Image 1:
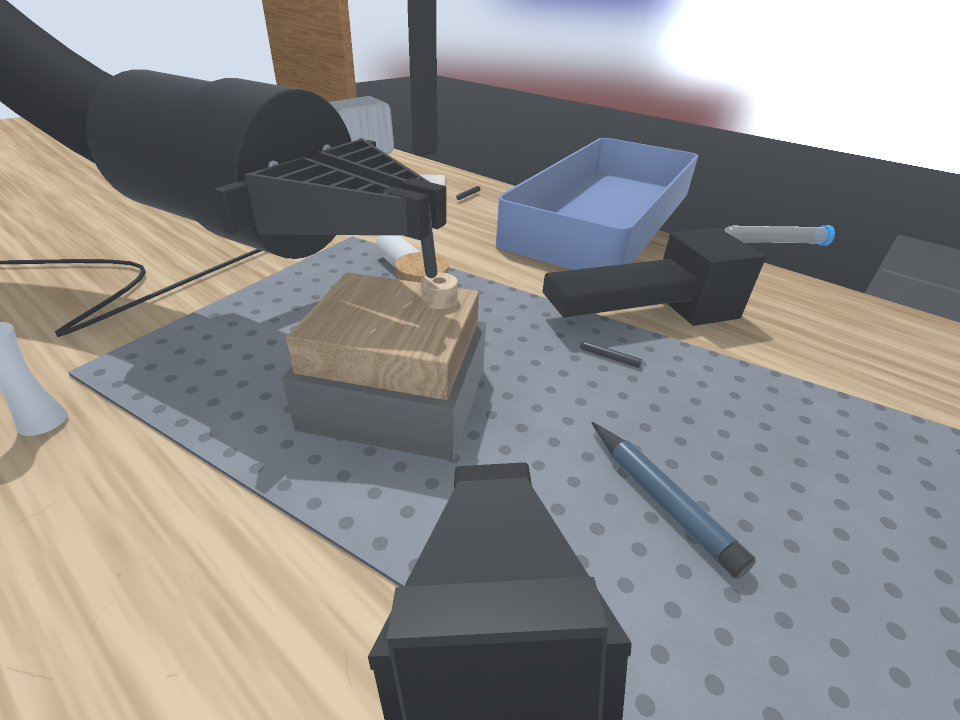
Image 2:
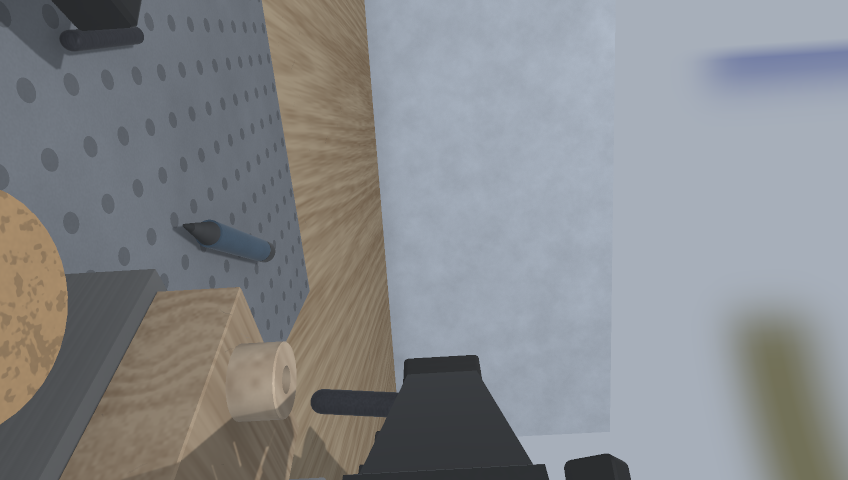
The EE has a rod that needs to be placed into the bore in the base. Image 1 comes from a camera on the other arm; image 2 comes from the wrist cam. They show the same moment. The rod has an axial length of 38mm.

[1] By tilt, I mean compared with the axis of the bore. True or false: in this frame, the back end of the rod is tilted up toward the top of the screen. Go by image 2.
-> False

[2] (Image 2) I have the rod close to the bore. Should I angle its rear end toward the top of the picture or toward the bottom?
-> Top
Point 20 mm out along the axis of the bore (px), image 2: (371, 375)
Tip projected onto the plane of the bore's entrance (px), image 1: (432, 286)

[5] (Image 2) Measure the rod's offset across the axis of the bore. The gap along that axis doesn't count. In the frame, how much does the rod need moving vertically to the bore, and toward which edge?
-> 5.2 mm, toward the top edge
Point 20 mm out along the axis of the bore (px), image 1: (439, 241)
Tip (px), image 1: (431, 277)
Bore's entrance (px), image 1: (439, 280)
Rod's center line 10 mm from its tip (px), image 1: (429, 257)
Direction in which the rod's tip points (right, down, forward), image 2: [-1.00, -0.02, 0.09]
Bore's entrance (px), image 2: (286, 379)
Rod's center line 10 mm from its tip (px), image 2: (352, 402)

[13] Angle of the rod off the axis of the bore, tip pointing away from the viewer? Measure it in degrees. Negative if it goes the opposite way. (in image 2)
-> 2

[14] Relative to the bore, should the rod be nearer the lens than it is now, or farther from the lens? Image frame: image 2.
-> Nearer

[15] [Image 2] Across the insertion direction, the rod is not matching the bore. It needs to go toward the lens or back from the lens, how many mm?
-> Toward the lens, 4.6 mm.
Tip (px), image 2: (311, 400)
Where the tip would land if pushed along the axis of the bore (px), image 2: (291, 401)
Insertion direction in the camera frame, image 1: [-0.04, 0.80, 0.60]
